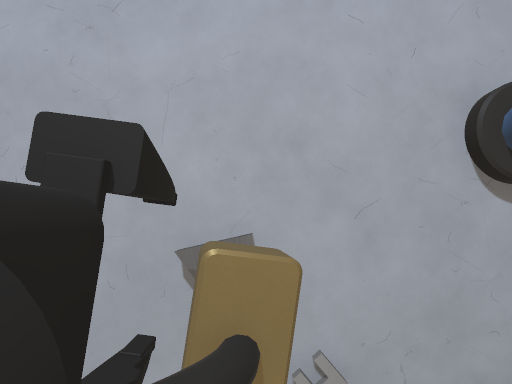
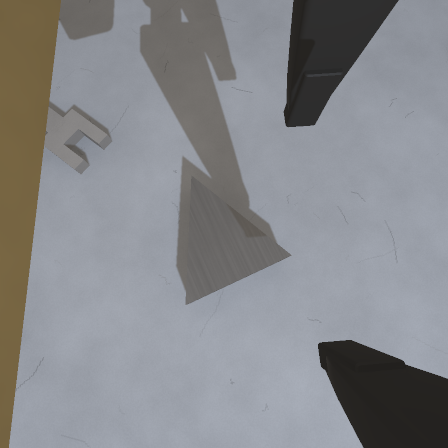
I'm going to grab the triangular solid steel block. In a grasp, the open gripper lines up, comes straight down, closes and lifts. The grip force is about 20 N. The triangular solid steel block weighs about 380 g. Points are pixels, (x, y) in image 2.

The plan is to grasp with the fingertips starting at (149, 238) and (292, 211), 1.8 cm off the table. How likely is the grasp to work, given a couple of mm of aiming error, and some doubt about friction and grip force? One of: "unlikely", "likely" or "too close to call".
too close to call
